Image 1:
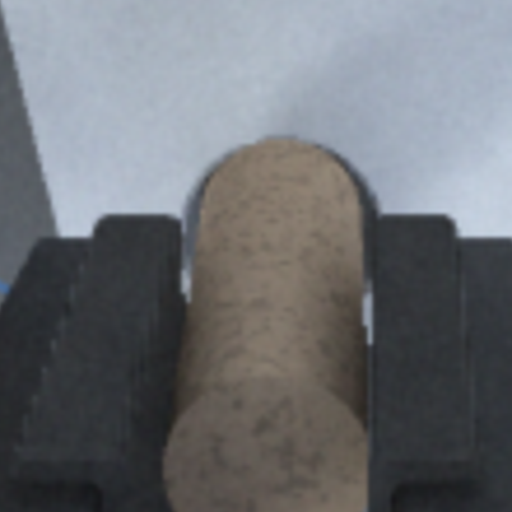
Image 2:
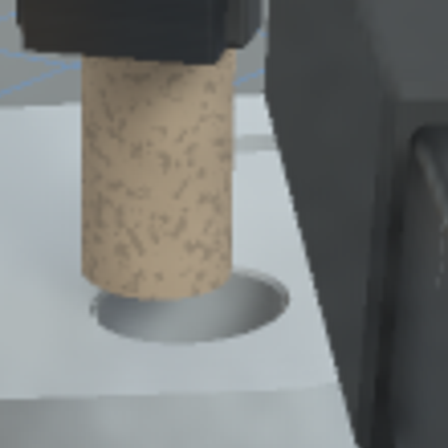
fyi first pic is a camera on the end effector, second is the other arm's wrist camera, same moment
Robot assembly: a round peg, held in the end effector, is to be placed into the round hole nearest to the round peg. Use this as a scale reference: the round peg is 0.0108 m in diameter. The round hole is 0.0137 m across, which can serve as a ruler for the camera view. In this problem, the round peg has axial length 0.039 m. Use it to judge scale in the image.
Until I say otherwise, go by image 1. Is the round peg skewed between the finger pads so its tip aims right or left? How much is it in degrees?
Left, 1.3°
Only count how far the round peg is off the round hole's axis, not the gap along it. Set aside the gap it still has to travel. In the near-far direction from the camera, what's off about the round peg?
It's too near the camera.
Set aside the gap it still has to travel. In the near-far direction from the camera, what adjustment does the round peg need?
Move it farther from the camera.
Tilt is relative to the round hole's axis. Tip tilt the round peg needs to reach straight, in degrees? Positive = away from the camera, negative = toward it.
+4.3°
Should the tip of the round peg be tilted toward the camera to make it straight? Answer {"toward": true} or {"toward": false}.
{"toward": false}
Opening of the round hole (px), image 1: (282, 238)
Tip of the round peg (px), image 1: (281, 215)
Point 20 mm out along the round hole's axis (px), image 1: (268, 329)
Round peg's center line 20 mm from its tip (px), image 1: (275, 329)
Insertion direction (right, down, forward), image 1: [0.00, -0.33, 0.94]
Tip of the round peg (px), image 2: (156, 270)
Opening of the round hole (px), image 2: (189, 302)
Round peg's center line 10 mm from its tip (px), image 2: (157, 140)
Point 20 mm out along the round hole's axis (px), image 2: (169, 39)
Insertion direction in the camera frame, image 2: [0.10, 0.96, 0.27]
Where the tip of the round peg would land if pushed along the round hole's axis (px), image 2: (158, 300)
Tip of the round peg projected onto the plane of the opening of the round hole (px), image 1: (282, 206)
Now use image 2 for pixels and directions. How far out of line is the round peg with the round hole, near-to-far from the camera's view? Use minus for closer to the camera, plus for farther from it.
+0.7 mm
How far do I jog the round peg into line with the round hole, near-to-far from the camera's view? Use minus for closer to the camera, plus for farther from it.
-0.7 mm
